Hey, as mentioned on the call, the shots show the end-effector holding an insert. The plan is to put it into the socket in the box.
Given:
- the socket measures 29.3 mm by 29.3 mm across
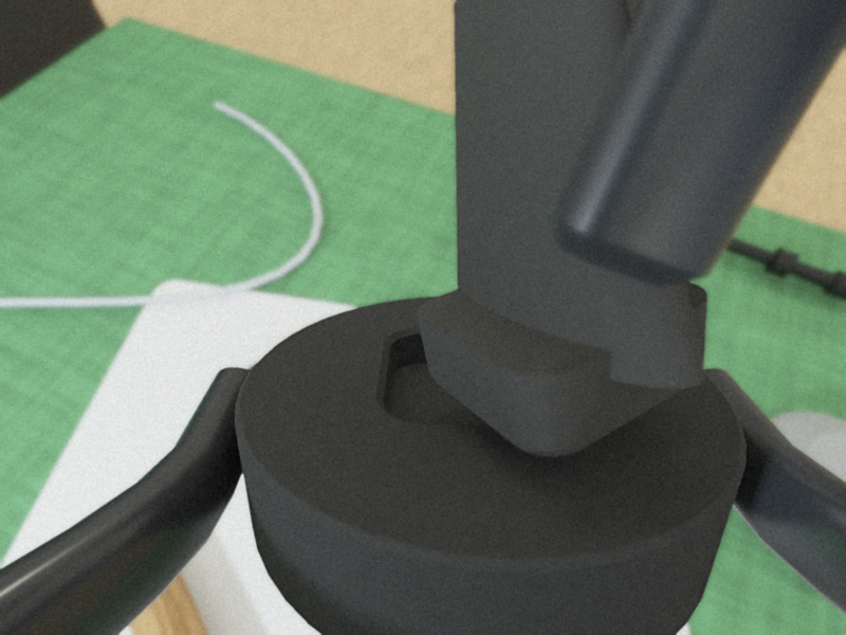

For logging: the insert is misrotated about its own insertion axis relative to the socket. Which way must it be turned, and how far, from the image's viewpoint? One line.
clockwise 28 degrees

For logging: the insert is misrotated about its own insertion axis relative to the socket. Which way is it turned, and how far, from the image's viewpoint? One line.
counterclockwise 28 degrees

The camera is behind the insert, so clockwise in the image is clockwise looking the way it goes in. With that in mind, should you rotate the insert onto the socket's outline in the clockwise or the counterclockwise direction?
Rotate it in the clockwise direction.

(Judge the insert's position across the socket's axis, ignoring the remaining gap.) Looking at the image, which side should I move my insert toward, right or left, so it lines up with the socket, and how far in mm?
Left, 10.3 mm

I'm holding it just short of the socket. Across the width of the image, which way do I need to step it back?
To the left.

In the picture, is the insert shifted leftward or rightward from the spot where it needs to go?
It's shifted rightward.

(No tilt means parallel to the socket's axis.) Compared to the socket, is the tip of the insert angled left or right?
Right.

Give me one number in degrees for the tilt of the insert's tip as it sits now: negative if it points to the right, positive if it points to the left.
-11°

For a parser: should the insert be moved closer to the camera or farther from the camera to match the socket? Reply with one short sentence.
It should be moved farther from the camera.

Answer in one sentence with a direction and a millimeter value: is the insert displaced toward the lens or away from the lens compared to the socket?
It is displaced 9.6 mm toward the lens.

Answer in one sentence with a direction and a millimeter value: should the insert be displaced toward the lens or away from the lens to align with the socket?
It should be displaced 9.6 mm away from the lens.

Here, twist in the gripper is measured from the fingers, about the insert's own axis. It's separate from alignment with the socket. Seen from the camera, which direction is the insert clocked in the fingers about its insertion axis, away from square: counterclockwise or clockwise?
counterclockwise

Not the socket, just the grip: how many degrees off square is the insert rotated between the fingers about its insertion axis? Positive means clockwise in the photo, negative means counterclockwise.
-26°

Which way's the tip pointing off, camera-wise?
Away from the camera.

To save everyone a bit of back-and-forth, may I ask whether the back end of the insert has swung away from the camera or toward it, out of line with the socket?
Toward
